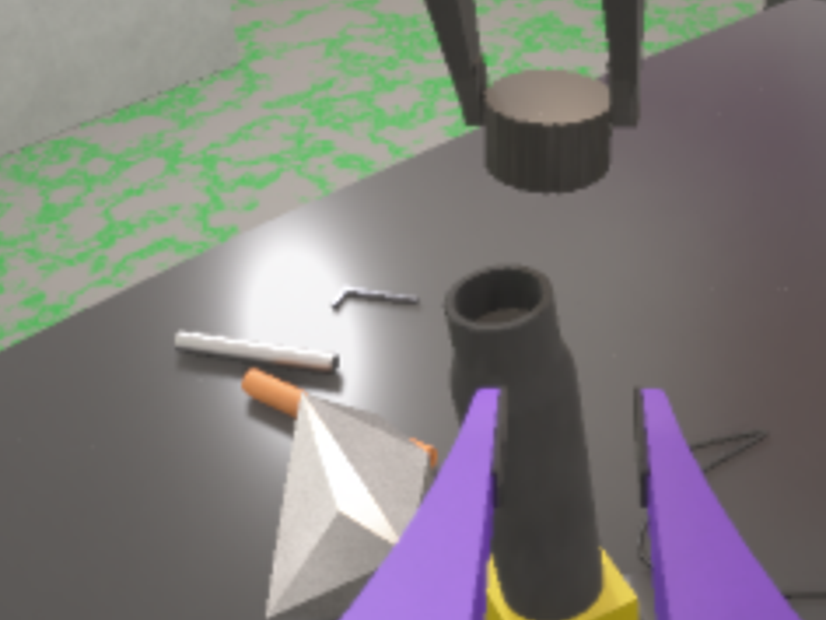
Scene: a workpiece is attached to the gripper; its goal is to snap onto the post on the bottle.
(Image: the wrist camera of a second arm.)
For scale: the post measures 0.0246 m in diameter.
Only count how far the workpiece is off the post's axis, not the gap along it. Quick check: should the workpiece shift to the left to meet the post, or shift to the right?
It should shift to the left.
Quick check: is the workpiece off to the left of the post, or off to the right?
It's off to the right.
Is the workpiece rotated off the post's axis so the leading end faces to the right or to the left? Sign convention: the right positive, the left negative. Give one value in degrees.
-8
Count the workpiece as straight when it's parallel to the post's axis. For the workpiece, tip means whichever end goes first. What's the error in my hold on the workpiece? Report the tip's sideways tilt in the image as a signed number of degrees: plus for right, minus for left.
-8°
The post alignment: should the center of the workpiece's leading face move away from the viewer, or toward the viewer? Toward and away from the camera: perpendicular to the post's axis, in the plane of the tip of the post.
toward
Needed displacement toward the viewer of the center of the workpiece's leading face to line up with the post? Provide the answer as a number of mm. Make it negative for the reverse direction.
40.9
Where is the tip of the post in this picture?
[497, 295]
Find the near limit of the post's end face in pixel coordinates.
[501, 328]
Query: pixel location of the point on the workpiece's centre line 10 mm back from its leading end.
[548, 126]
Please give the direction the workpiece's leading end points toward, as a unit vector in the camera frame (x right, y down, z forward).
[-0.04, 0.81, 0.58]
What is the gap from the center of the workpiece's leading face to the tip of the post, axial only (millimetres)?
8.3
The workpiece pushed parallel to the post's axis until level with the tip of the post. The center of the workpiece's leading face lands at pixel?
[550, 190]
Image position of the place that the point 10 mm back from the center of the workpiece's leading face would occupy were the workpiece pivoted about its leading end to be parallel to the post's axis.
[542, 126]
